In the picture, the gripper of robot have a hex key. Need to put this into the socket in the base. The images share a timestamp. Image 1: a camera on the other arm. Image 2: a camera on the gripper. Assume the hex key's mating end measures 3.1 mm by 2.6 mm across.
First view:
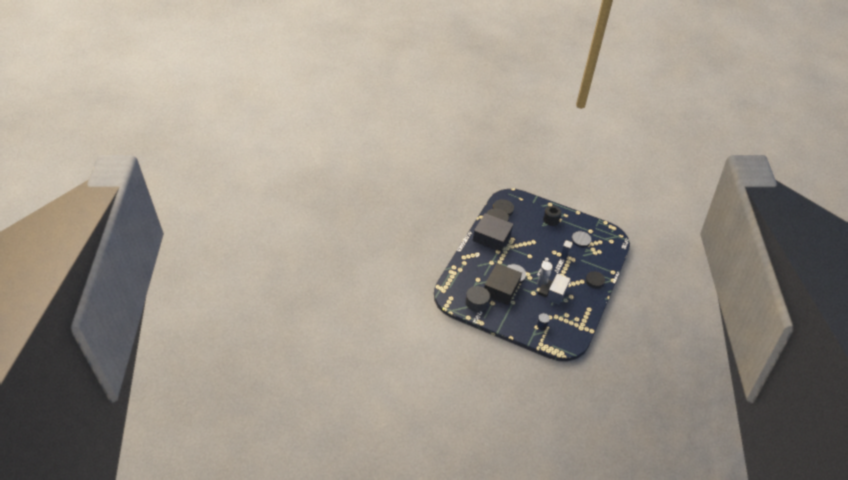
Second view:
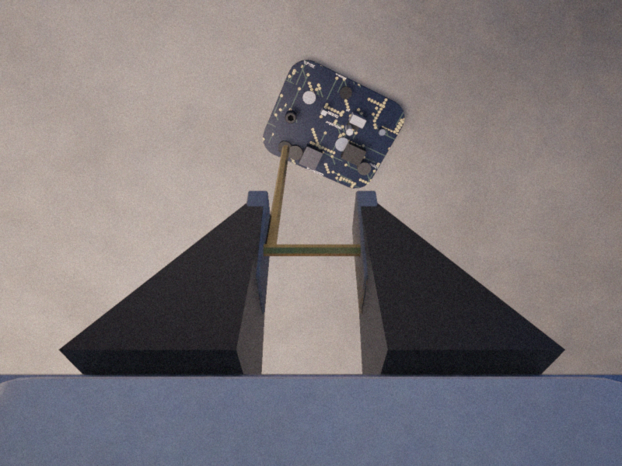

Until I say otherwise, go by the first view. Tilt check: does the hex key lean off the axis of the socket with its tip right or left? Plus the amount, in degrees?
0 deg
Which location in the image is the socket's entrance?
(553, 210)
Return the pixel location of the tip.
(580, 106)
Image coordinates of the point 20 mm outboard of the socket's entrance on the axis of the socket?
(564, 166)
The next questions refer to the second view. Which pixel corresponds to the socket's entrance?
(290, 118)
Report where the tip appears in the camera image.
(286, 148)
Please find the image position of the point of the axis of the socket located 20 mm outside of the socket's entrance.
(288, 130)
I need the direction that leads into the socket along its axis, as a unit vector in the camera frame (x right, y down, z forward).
[0.00, -0.51, 0.86]
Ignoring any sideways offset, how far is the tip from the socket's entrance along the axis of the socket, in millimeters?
44.4 mm
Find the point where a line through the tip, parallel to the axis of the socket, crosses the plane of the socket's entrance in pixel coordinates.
(290, 118)
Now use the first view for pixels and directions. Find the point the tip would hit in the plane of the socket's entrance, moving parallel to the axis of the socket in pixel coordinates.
(553, 210)
